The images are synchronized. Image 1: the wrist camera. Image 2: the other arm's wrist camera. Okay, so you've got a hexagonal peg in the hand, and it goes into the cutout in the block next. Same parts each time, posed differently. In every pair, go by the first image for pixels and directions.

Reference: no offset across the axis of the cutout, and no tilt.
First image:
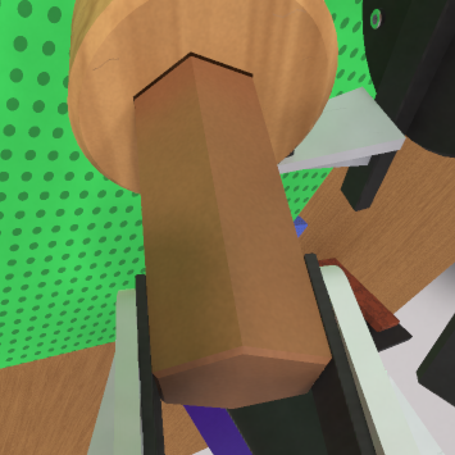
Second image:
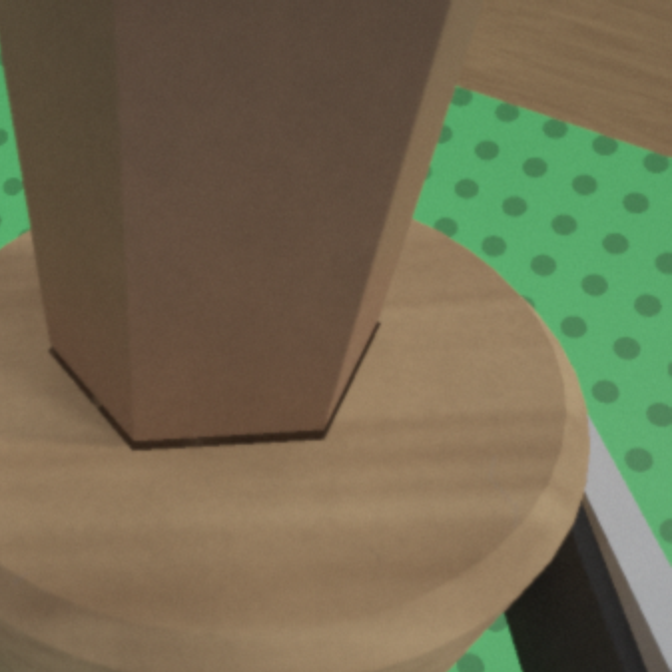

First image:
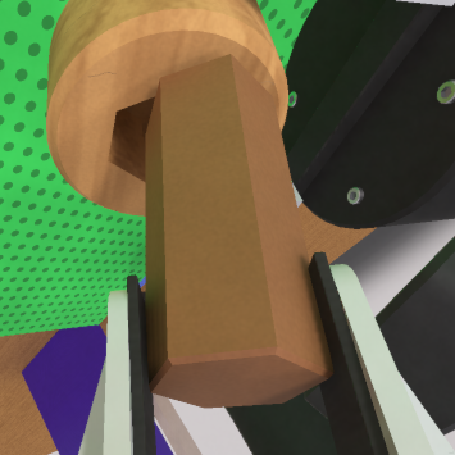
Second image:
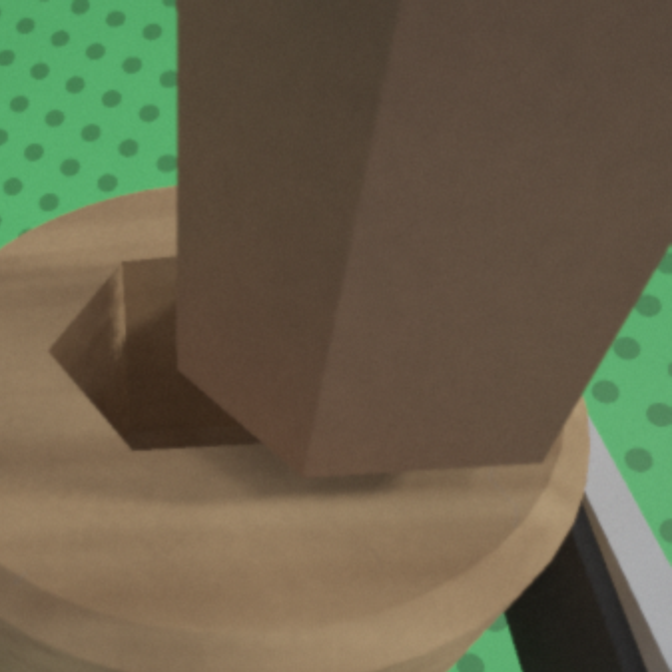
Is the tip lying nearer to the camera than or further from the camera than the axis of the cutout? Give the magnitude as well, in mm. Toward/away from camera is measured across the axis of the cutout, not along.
Nearer, 6 mm
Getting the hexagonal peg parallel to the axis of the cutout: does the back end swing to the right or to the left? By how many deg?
Right, 5°
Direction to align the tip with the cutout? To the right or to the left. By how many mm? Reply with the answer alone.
Left, 11 mm
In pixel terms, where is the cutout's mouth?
(162, 141)
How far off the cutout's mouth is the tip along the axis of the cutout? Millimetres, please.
3 mm

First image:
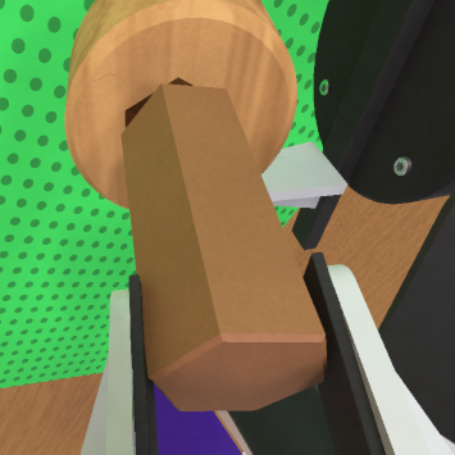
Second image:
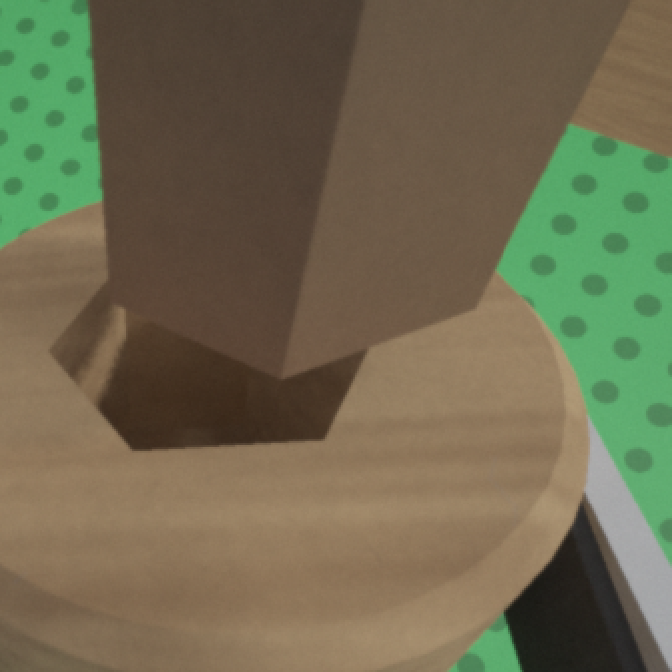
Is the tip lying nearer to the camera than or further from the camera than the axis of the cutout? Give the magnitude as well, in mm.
Nearer, 5 mm
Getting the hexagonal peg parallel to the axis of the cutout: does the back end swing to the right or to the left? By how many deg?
Left, 2°
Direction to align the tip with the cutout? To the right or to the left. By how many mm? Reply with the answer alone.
Left, 1 mm
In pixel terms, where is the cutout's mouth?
(174, 134)
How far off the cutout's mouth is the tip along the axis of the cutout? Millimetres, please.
8 mm
